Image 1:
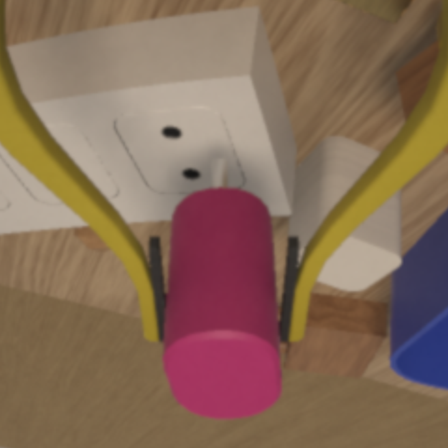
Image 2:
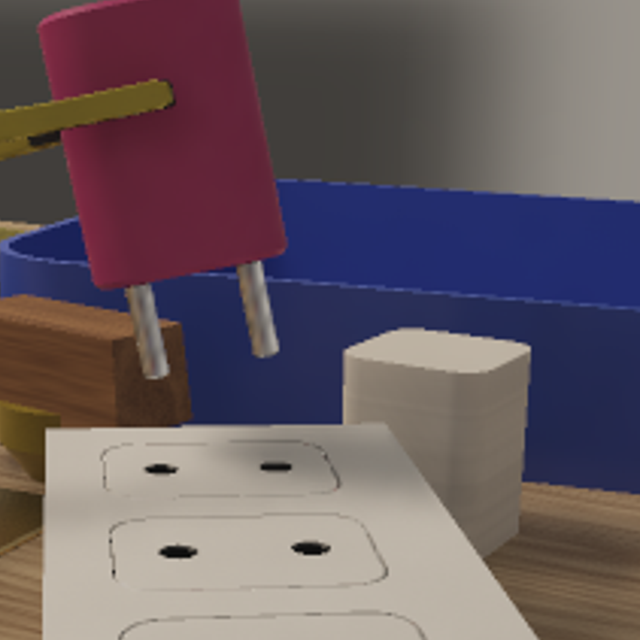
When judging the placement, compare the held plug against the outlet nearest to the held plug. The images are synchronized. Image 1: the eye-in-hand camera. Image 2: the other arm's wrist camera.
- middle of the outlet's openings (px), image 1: (181, 154)
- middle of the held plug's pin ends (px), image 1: (224, 190)
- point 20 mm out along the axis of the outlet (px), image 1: (171, 212)
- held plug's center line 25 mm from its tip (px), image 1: (224, 259)
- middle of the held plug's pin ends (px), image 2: (212, 366)
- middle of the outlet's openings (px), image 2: (219, 468)
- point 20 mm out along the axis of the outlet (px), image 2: (219, 349)
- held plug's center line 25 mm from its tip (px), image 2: (181, 220)
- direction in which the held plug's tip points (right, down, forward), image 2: [0.19, 0.96, 0.19]
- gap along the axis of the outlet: 13.9 mm
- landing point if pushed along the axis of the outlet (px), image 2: (211, 444)
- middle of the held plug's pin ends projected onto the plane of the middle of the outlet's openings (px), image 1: (229, 150)
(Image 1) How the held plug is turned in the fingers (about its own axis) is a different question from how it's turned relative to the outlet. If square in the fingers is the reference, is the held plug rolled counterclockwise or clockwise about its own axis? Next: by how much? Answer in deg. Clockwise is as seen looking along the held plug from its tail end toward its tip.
7° counterclockwise
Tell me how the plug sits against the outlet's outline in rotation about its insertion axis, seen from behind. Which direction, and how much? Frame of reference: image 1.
Clockwise, 6 degrees
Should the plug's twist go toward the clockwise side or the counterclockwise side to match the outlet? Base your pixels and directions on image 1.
counterclockwise
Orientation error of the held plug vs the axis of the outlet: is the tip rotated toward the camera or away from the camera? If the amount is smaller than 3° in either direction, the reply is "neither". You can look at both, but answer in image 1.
away
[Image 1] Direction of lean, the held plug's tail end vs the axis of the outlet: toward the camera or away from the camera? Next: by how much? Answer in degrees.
14° toward
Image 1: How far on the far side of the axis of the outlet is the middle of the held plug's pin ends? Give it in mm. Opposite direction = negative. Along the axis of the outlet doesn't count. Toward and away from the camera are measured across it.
-4.8
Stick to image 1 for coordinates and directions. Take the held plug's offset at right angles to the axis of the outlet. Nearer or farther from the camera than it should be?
nearer
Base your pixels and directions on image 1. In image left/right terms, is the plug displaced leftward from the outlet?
No
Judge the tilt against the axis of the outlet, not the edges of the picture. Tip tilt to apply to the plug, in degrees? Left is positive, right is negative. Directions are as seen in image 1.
-5°
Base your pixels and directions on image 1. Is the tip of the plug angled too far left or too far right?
Too far left
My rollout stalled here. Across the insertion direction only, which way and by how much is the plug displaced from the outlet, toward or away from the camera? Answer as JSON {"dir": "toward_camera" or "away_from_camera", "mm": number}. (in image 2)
{"dir": "away_from_camera", "mm": 13.6}
